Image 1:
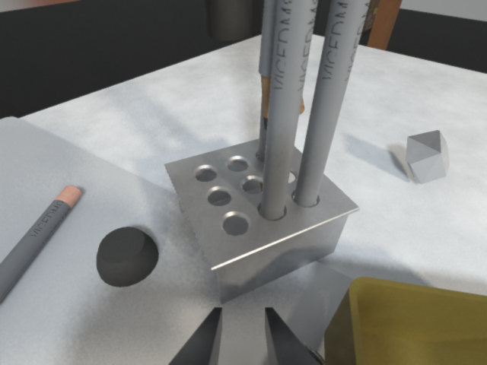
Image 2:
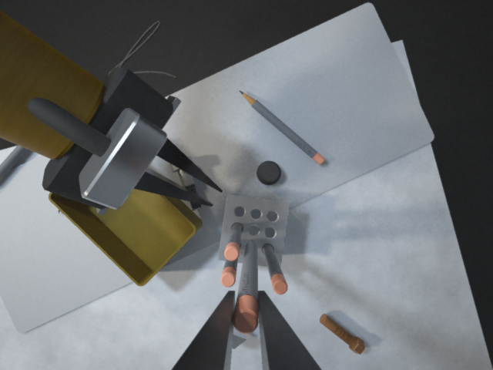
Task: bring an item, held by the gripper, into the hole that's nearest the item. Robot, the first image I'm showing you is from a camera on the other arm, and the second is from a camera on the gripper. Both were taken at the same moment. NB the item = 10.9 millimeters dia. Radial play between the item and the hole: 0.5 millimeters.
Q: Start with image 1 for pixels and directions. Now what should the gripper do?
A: Tilt the item's back end 2 degrees left, pivoting on its leading end. Move the item 4.1 mm left. Then slide it straight in.
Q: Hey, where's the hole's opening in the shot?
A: [253, 184]
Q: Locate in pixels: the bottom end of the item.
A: [265, 128]
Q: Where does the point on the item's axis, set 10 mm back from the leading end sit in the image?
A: [268, 108]
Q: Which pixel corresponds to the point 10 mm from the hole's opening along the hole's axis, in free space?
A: [254, 169]
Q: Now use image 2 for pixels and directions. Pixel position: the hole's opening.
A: [253, 230]
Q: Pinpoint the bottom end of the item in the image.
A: [252, 240]
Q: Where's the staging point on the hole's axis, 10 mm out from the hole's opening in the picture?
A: [254, 232]
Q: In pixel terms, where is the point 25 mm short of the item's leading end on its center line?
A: [251, 247]
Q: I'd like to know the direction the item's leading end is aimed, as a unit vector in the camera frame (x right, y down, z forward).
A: [0.04, -0.02, 1.00]
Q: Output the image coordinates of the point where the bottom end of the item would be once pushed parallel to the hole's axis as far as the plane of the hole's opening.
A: [251, 233]
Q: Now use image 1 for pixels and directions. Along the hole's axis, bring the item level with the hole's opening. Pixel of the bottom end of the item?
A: [261, 185]
